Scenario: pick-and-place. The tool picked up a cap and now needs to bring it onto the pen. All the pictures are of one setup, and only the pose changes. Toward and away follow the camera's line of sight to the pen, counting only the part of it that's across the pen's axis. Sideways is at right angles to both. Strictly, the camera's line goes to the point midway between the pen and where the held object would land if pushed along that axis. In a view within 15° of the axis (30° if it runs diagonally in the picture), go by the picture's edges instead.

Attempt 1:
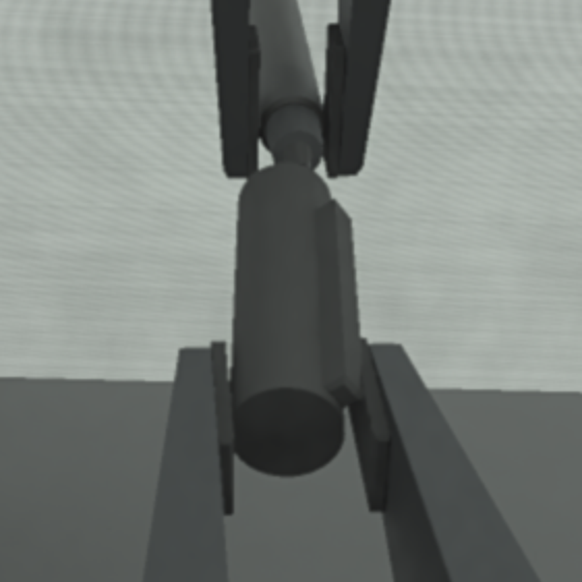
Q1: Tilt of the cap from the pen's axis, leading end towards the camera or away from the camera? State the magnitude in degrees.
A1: 3.7 degrees towards
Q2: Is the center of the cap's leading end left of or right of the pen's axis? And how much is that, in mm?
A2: 2 mm left
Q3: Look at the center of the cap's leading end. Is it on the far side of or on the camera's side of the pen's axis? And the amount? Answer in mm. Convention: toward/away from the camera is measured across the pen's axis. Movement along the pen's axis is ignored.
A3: 1 mm to the camera's side
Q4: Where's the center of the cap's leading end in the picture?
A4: (284,202)
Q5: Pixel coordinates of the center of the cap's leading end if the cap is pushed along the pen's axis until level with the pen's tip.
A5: (279,169)
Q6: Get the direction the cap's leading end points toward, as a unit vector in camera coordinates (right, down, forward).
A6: [0.08, -0.62, 0.78]
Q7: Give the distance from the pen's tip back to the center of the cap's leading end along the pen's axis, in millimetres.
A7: 9

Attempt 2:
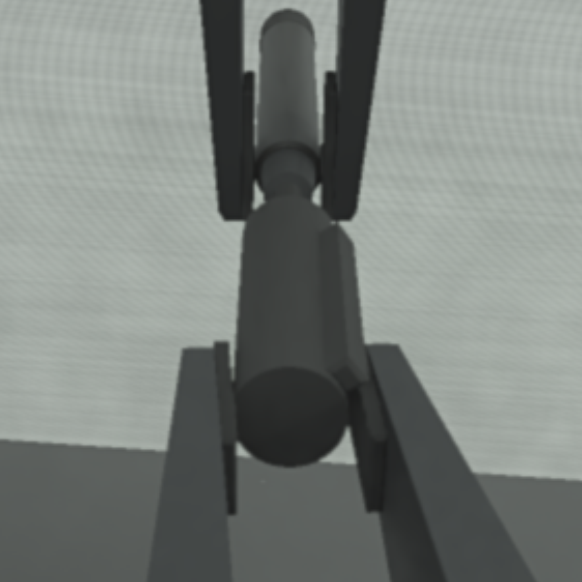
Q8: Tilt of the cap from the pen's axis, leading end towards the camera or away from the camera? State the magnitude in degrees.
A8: 0.0 degrees
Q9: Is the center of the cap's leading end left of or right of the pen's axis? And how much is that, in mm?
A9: 0 mm
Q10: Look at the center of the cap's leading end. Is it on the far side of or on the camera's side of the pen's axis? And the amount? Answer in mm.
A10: 0 mm
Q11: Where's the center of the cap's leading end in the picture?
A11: (288,237)
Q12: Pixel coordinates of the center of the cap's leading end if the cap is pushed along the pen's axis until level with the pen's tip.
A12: (288,209)
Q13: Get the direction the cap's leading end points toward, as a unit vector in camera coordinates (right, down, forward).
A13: [0.10, -0.49, 0.87]
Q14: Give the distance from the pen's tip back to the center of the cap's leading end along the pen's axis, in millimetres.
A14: 9

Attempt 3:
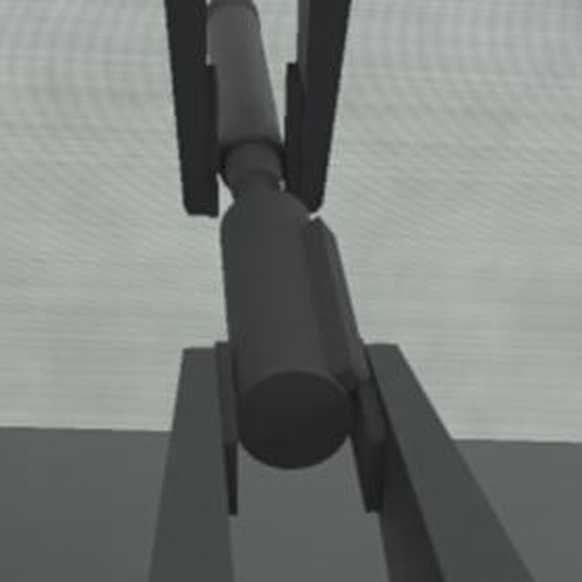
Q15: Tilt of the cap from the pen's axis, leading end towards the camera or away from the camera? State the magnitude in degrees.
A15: 0.0 degrees
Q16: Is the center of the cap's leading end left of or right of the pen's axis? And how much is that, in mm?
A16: 0 mm
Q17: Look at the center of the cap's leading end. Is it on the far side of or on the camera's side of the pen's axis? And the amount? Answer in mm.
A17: 0 mm
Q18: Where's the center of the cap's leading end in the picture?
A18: (265,230)
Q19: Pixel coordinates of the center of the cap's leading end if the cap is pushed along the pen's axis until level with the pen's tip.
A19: (261,205)
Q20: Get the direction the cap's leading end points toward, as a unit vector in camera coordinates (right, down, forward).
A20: [0.02, -0.52, 0.86]
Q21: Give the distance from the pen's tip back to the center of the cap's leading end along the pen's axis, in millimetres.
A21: 7

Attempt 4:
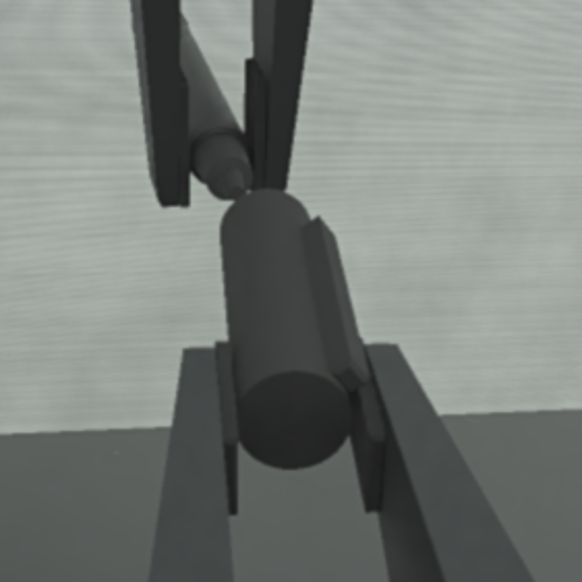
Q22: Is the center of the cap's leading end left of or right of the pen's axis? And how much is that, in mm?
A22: 1 mm right
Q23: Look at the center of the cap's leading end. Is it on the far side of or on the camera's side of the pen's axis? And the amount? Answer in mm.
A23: 3 mm to the camera's side
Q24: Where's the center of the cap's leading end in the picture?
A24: (265,230)
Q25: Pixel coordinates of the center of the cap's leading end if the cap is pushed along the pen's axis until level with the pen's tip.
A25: (236,169)
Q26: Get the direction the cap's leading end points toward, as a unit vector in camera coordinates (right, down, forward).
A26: [0.02, -0.52, 0.86]
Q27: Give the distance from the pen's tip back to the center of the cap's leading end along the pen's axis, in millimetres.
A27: 19

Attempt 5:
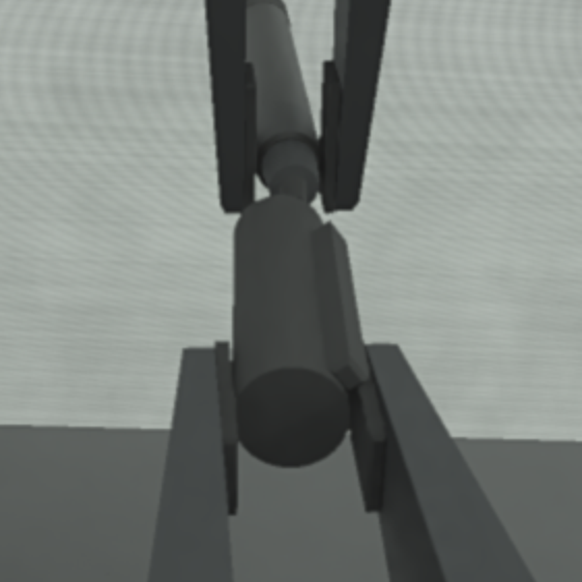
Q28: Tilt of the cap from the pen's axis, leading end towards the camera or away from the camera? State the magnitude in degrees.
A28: 2.0 degrees away
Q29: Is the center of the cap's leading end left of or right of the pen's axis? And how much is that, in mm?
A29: 3 mm left
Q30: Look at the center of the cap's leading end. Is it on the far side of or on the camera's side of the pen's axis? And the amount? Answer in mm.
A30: 0 mm
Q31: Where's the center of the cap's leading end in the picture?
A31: (279,237)
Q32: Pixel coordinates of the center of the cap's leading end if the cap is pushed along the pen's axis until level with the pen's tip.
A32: (274,209)
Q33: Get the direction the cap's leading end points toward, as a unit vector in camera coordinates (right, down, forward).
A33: [0.07, -0.49, 0.87]
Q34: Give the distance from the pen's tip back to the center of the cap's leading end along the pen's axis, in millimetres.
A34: 8

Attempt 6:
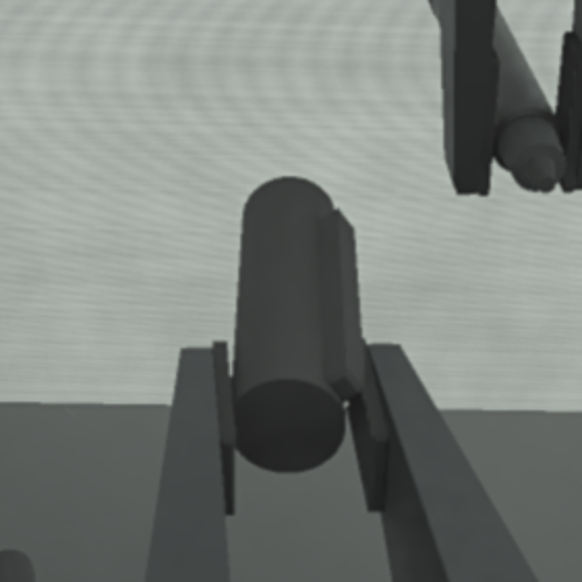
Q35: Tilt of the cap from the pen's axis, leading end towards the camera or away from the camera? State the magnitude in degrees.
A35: 1.0 degrees towards
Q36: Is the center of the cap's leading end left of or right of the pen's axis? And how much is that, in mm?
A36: 29 mm left
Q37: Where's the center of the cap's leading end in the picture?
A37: (288,217)
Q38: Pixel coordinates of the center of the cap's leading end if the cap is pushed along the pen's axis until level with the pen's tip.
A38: (287,205)
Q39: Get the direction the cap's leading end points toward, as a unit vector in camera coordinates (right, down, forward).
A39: [0.10, -0.56, 0.82]
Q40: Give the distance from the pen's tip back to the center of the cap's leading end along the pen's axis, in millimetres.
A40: 3

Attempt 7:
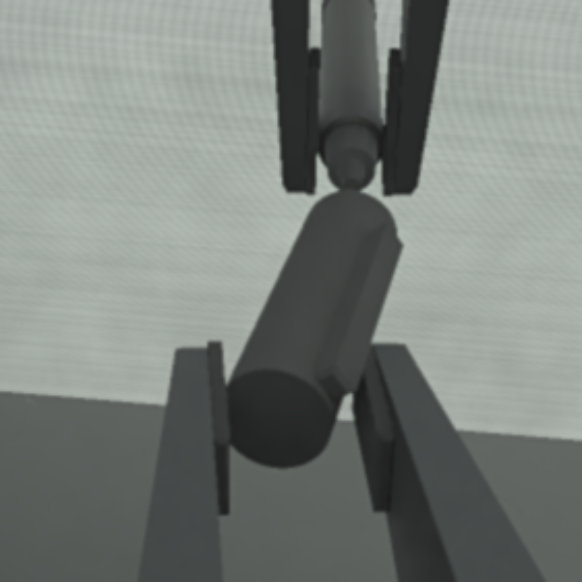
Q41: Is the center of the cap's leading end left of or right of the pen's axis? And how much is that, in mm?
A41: 0 mm
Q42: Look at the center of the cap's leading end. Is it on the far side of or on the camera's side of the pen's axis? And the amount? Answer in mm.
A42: 1 mm to the camera's side
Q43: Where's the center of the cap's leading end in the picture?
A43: (351,232)
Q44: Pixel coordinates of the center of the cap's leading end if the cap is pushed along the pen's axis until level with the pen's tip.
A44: (350,176)
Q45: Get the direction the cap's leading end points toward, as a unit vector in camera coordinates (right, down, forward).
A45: [0.30, -0.51, 0.81]
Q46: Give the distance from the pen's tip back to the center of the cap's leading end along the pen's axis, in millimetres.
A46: 16

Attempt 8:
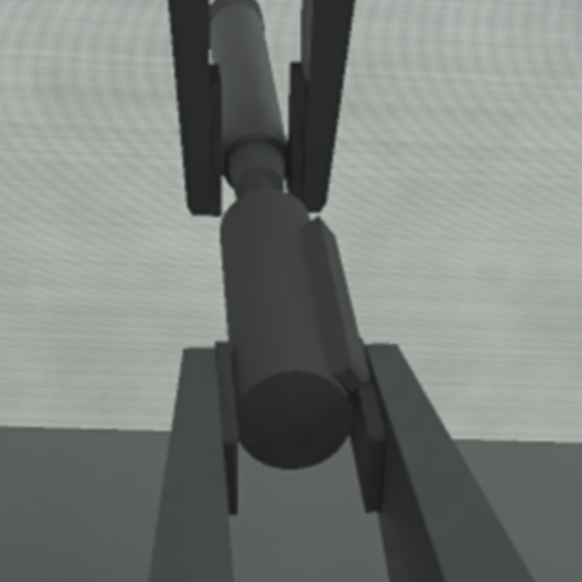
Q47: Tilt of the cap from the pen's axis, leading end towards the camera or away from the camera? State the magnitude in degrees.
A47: 0.0 degrees
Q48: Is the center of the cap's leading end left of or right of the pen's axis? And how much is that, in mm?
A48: 0 mm
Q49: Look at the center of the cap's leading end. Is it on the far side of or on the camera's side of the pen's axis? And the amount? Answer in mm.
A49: 0 mm
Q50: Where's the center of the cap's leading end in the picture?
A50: (265,230)
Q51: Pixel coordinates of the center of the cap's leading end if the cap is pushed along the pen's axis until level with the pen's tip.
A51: (261,206)
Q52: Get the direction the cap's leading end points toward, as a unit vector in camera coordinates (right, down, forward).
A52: [0.02, -0.52, 0.86]
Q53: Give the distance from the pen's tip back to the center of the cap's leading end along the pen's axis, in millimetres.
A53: 7
